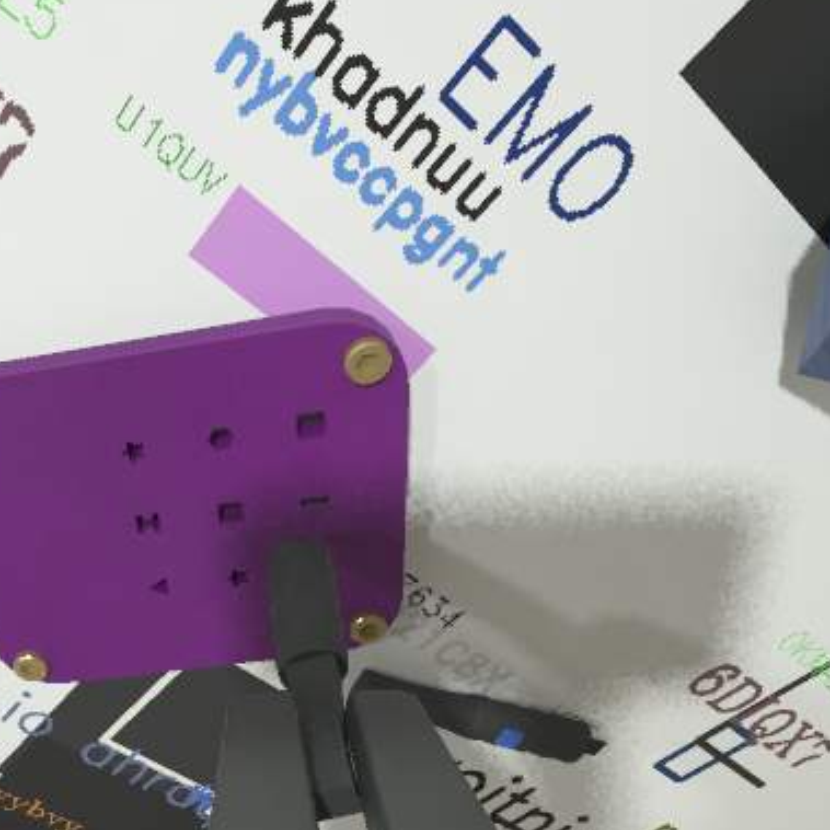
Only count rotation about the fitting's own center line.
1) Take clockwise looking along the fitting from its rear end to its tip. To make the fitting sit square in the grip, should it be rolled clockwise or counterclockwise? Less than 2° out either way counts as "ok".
Clockwise

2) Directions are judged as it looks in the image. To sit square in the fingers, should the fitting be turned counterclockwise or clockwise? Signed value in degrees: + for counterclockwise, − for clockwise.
-23
